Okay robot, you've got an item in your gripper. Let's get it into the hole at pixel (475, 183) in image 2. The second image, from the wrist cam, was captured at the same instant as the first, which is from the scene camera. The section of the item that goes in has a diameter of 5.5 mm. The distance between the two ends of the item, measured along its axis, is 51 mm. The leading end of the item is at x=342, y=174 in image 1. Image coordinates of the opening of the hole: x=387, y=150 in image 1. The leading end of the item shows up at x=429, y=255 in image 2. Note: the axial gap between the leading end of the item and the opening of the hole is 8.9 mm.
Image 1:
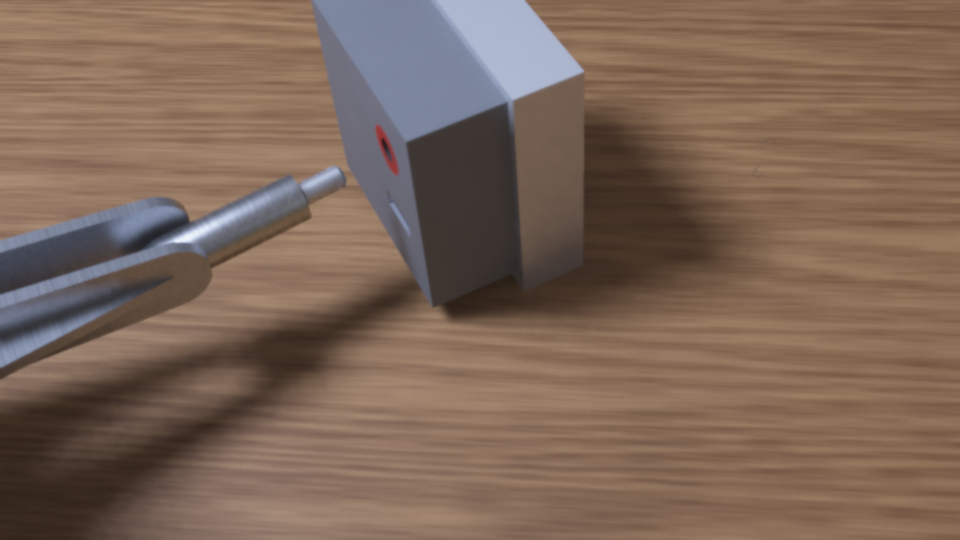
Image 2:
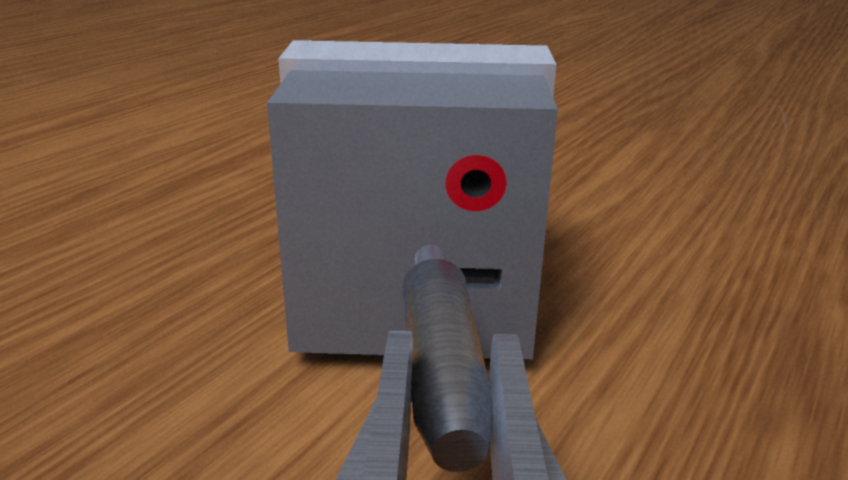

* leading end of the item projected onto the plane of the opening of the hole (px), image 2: x=430, y=233
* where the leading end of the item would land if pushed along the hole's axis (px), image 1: x=378, y=160
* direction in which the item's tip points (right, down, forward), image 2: [-0.07, -0.47, 0.88]
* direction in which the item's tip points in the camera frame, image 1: [0.84, -0.46, 0.28]
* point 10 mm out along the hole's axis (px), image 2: x=477, y=205
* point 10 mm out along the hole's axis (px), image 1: x=344, y=167
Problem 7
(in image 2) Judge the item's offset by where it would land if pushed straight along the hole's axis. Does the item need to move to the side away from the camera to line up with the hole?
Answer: No
